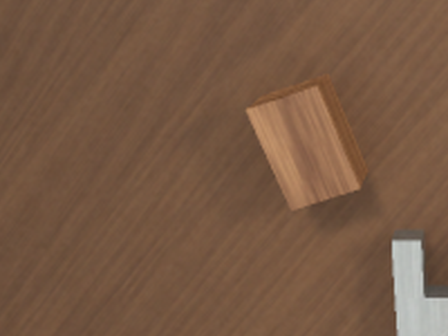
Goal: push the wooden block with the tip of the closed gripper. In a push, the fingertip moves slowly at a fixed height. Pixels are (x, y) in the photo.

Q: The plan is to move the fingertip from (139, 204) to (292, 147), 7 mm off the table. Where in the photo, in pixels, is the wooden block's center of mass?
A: (309, 141)

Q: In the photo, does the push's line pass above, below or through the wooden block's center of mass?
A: Through it

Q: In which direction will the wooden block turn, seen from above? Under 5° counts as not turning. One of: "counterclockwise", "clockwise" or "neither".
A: neither
